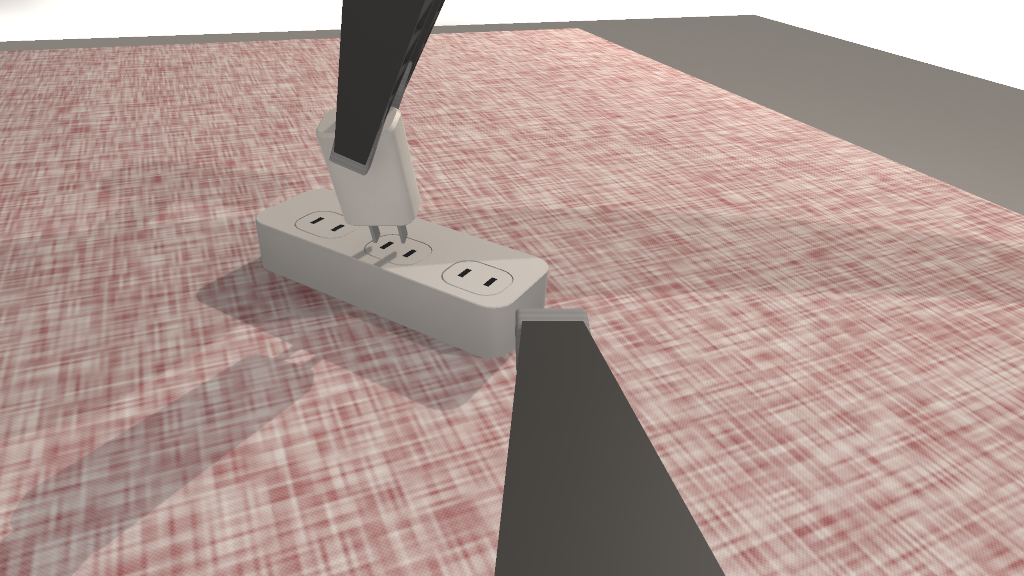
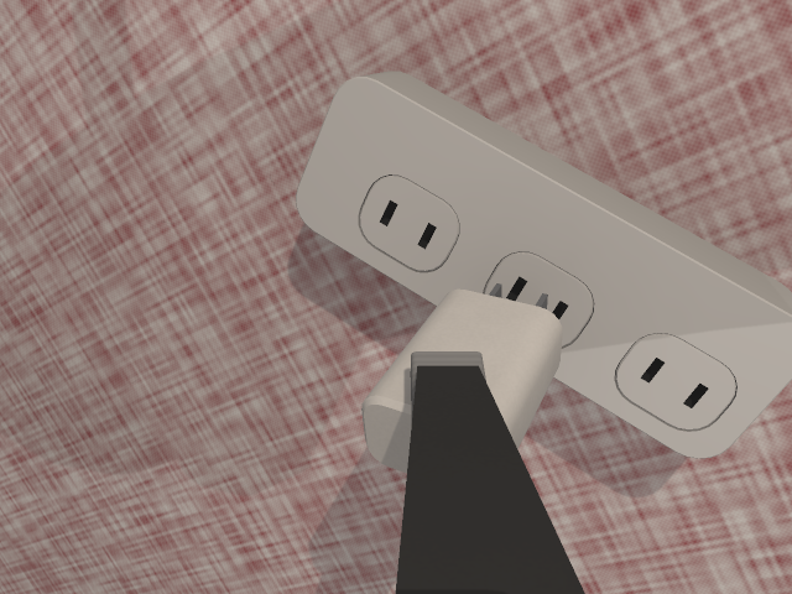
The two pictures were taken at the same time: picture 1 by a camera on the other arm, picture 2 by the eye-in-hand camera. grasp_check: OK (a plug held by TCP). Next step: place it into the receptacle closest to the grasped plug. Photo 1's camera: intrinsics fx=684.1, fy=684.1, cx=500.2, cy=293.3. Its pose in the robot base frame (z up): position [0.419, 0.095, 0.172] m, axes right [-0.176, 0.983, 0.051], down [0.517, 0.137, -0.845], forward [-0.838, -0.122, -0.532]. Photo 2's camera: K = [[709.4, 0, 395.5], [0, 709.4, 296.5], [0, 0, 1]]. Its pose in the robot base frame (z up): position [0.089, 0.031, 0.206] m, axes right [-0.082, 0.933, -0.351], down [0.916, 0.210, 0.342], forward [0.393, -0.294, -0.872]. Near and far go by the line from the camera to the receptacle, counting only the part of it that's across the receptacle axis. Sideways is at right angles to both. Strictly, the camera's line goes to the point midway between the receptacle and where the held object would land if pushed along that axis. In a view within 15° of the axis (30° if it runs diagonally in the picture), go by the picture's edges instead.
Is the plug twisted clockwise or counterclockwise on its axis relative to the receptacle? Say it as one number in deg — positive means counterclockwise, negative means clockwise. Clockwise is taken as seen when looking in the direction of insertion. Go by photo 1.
23

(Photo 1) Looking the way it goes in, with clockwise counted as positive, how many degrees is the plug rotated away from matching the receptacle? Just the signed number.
-23

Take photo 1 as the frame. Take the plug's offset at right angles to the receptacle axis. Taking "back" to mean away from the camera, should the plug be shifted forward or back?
forward

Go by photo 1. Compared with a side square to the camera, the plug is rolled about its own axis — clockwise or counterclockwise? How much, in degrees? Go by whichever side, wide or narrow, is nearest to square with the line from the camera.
Clockwise, 23°

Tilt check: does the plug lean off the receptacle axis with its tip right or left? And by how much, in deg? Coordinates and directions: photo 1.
Right, 10°

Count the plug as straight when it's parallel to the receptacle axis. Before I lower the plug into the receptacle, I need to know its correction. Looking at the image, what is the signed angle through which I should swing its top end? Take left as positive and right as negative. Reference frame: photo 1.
-10°

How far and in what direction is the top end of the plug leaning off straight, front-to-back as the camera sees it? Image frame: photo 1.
11° toward the camera

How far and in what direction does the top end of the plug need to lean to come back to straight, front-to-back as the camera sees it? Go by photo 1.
11° away from the camera
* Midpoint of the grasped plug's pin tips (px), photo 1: (391, 239)
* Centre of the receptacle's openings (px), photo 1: (398, 249)
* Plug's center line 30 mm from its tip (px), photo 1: (375, 183)
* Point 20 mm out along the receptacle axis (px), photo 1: (396, 208)
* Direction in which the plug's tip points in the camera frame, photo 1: [0.10, 0.70, 0.70]
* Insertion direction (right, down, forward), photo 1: [-0.05, 0.84, 0.53]
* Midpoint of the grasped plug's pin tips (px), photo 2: (522, 297)
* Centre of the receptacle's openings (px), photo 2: (537, 301)
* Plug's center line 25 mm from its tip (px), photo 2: (487, 352)
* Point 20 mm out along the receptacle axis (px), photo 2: (522, 329)
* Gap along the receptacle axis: 3.7 mm
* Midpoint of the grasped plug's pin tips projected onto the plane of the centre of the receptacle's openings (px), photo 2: (524, 293)
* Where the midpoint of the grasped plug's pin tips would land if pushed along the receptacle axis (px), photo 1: (391, 246)
